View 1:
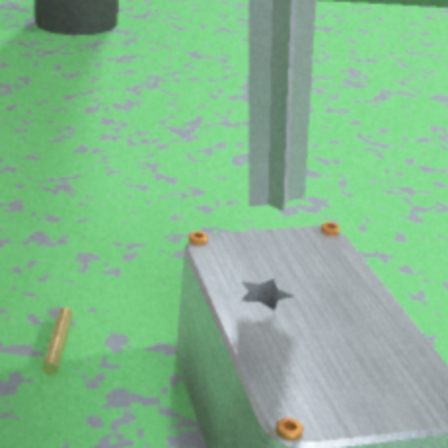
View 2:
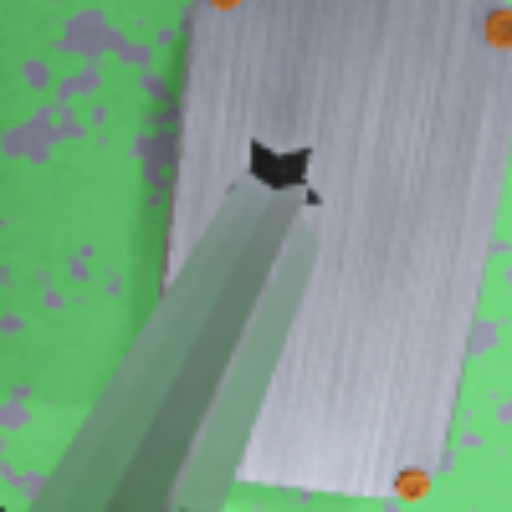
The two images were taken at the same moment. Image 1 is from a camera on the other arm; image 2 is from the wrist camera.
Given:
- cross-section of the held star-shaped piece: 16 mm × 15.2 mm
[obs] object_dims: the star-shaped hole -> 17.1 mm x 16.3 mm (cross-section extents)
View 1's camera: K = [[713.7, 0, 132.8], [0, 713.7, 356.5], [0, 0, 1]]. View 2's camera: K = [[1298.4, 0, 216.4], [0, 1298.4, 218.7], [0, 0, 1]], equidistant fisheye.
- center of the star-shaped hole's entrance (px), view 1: (264, 293)
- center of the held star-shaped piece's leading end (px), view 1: (273, 198)
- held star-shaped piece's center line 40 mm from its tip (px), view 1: (277, 46)
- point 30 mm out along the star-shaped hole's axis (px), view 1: (280, 201)
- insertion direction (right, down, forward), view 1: [-0.03, 0.77, 0.64]
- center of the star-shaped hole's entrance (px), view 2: (275, 182)
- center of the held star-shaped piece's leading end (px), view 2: (270, 218)
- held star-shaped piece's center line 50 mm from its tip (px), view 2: (199, 359)
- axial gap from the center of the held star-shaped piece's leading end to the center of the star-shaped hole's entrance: 28.6 mm
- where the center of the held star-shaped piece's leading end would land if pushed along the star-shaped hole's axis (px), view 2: (277, 157)
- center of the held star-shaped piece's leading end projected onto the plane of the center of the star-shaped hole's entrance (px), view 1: (259, 284)

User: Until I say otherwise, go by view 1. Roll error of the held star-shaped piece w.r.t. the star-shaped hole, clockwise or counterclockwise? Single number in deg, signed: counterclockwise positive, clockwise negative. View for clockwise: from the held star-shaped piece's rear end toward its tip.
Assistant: -1

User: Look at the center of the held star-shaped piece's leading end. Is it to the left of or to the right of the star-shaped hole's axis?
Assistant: left

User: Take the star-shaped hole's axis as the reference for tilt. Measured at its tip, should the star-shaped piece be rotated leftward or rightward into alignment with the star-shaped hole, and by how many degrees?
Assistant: Leftward, 7°

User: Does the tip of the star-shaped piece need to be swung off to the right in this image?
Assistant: No.

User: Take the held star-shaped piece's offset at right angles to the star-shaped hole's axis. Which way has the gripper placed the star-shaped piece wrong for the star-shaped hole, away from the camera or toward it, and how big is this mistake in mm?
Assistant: Away from the camera, 4.0 mm.

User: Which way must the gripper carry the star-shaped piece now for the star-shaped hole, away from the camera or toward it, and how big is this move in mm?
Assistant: Toward the camera, 4.0 mm.

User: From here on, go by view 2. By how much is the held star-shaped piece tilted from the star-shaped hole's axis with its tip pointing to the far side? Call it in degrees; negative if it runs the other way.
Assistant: 2

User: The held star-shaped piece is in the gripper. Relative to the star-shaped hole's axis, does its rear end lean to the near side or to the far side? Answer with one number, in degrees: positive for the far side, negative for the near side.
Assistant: -2
